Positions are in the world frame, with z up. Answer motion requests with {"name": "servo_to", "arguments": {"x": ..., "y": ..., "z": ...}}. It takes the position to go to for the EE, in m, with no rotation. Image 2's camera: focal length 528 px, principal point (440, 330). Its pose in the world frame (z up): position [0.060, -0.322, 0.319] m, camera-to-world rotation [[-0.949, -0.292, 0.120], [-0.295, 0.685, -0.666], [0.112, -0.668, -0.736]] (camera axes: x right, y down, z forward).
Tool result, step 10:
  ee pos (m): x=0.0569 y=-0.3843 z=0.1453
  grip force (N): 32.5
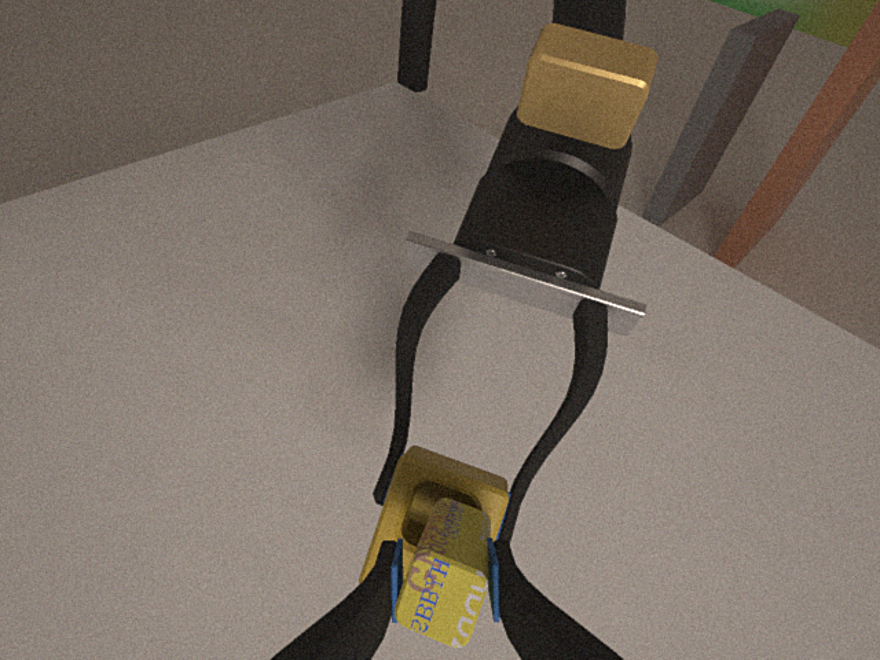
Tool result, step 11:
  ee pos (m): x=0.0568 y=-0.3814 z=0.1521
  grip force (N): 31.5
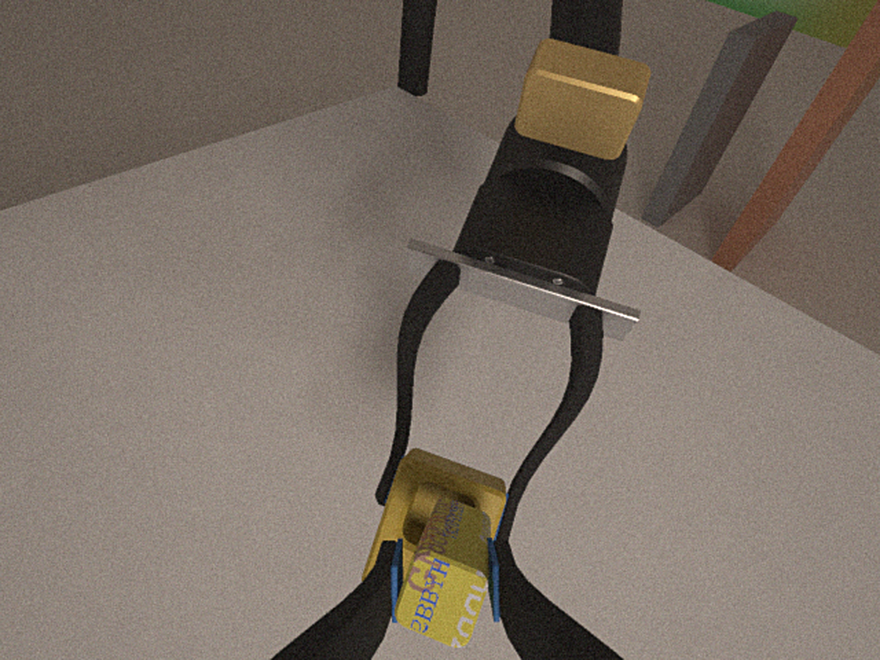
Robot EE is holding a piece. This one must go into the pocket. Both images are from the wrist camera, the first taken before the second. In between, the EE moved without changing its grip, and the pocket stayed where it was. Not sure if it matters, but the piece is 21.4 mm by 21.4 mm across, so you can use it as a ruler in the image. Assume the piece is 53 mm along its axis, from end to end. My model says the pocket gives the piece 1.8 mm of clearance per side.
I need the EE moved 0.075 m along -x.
{"name": "servo_to", "arguments": {"x": -0.0182, "y": -0.3814, "z": 0.1521}}
